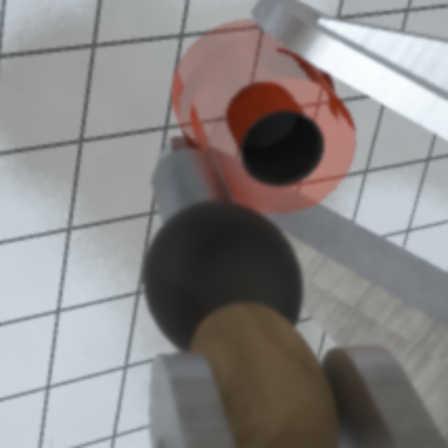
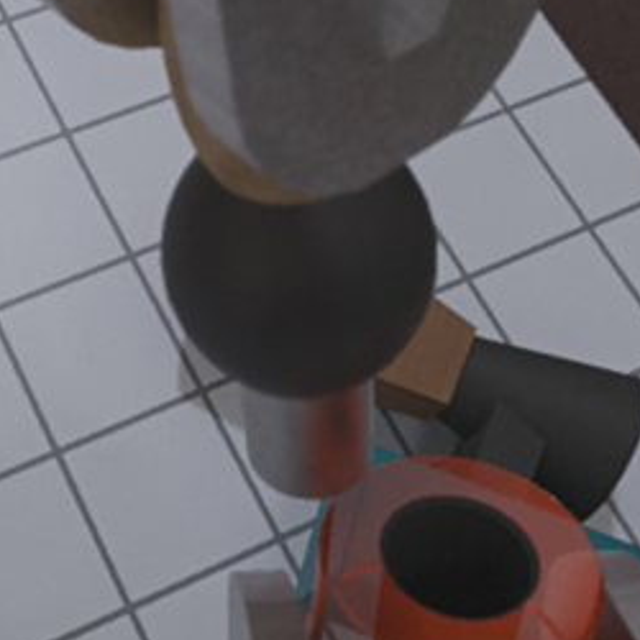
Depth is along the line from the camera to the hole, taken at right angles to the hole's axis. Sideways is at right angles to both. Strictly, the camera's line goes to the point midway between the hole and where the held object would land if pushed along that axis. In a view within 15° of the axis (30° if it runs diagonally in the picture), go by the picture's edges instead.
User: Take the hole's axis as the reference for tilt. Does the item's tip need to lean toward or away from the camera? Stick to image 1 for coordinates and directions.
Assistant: It needs to lean away from the camera.

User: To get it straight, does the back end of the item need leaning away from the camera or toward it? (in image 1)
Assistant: Toward the camera

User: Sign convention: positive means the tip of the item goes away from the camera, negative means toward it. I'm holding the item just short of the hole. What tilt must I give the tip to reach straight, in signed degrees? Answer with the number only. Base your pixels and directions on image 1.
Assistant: 9

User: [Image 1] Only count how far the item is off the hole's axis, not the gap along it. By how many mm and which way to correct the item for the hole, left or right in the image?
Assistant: 13.0 mm right
